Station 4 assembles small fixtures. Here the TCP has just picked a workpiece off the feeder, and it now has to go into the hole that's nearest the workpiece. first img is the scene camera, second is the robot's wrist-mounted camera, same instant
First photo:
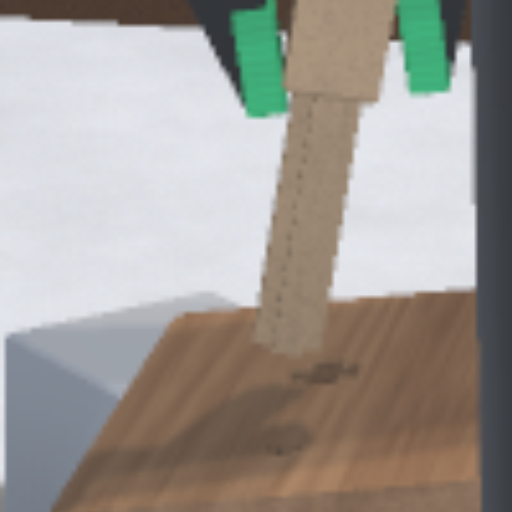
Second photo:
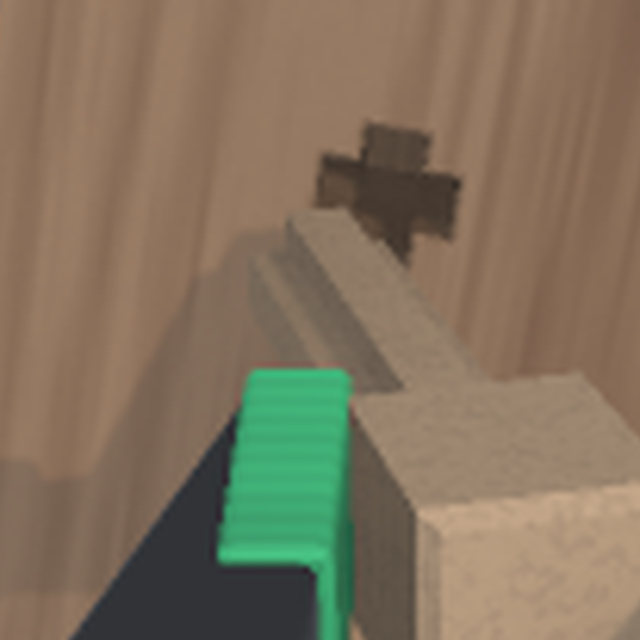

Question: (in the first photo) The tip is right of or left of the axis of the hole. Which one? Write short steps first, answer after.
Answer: Tip at [286, 342], hole at [323, 371]
Gap along the axis ≈ 6.2 mm
Pushed straight in, it lands at [292, 384]
Its miss has a component of 32.9 px left
Scale that way ≈ 7.17 px/mm
Offset = 32.9 / 7.17 = 4.6 mm
So: Left
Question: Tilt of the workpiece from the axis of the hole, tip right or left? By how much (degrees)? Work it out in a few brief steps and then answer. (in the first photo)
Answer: Tip at [286, 342]
30 mm back along its center line: [320, 139]
If it were straight, that would be at [256, 136]
The difference has a component of 62.9 px right
At about 7.29 px/mm, that's 62.9 / 7.29 = 8.6 mm
Its tail end leans asin(8.6 / 30) = 17° that way, so its tip points left
So: Left, 17°
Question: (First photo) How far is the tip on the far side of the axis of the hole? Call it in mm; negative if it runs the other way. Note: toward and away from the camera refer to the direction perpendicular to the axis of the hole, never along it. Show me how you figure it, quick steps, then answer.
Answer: The first photo: tip at [286, 342], hole at [323, 371]
The second photo: tip at [316, 275], hole at [385, 198]
Let g be the gap along the axis, d the offset away from the first photo's camera, and s the offset to the right in the first photo
s ≈ -4.6 mm
In the first photo it looks 4.8 mm out along the axis: 0.95 g + 0.31 d = 4.8
In the second photo it looks 6.1 mm out along the axis: 0.27 g - 0.93 d - 0.25 s = 6.1
Solving: g = 6.2 mm, d = -3.5 mm
So: -3.5
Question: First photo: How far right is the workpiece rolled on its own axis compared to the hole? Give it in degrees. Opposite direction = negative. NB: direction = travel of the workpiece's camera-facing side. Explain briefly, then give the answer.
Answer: Across its tip, its midline runs from [252, 338] to [320, 347]
Matched to the hole, that would run from [253, 336] to [319, 349]
So it's rolled about 11° right
So: 11
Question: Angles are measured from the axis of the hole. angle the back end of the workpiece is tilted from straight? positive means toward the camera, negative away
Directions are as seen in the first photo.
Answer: +3°
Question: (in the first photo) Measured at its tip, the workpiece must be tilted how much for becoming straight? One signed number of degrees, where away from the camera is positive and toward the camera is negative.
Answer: -3°
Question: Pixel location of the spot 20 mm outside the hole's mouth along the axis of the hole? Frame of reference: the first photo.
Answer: [304, 236]
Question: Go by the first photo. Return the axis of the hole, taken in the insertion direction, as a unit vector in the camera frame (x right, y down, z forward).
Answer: [0.12, 0.97, 0.20]
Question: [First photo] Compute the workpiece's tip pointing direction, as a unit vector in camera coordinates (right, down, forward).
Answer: [-0.18, 0.96, 0.21]
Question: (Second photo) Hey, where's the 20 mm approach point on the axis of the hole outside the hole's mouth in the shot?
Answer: [368, 282]
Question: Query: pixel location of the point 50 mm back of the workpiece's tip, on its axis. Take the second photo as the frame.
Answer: [525, 583]
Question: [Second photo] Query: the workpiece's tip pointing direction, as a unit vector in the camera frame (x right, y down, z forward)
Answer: [-0.29, -0.41, 0.86]
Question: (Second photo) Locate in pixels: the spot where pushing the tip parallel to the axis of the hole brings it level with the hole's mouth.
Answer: [324, 249]
